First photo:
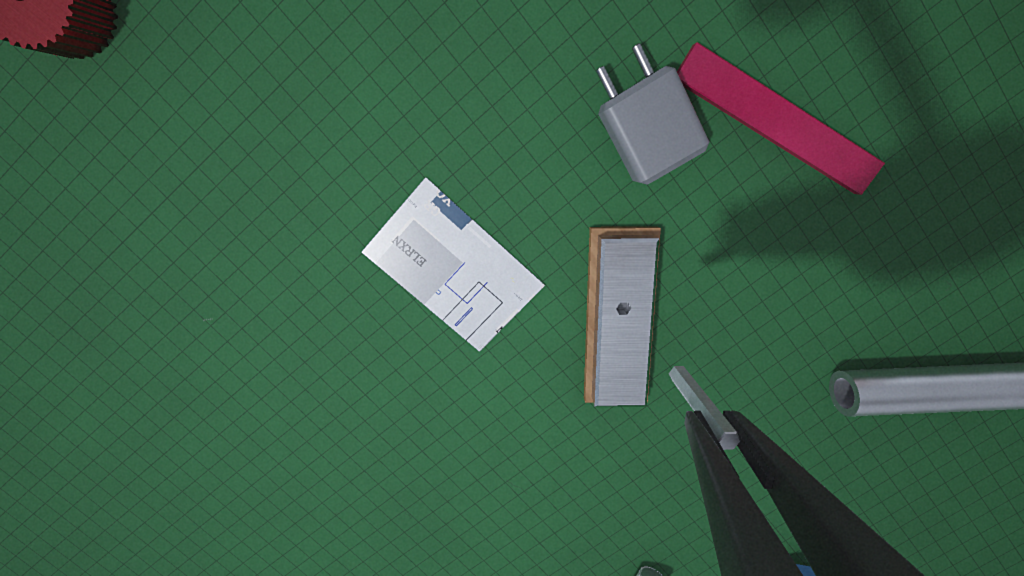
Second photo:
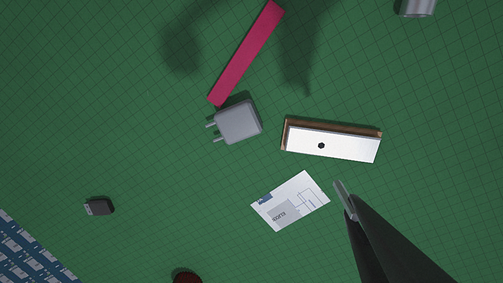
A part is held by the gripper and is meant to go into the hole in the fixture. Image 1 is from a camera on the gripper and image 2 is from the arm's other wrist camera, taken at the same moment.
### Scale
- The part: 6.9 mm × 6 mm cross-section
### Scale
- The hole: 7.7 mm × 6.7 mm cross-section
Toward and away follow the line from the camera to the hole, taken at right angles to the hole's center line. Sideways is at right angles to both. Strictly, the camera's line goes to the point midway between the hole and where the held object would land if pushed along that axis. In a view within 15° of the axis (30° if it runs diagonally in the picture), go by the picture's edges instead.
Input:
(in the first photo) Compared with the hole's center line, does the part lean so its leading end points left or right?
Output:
left
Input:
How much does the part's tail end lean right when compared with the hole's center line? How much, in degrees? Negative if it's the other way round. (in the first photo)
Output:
3
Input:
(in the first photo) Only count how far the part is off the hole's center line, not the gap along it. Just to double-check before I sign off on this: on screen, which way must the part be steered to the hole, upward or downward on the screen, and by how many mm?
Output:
Downward, 1.6 mm
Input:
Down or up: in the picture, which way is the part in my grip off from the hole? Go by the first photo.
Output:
up
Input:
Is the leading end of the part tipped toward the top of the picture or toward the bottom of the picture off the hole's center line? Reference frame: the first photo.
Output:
up
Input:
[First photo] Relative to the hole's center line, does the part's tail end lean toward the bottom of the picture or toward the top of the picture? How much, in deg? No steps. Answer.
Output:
down, 3°
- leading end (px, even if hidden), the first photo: (677, 372)
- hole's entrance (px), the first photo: (623, 308)
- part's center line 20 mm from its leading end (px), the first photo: (700, 403)
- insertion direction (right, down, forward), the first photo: [0.00, -0.26, 0.96]
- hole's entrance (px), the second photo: (321, 145)
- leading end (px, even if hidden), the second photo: (336, 183)
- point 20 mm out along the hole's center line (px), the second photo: (324, 153)
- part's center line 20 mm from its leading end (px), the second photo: (345, 198)
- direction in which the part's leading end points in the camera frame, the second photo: [0.06, -0.32, 0.95]
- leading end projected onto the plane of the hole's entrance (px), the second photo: (320, 143)
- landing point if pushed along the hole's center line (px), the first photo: (628, 305)
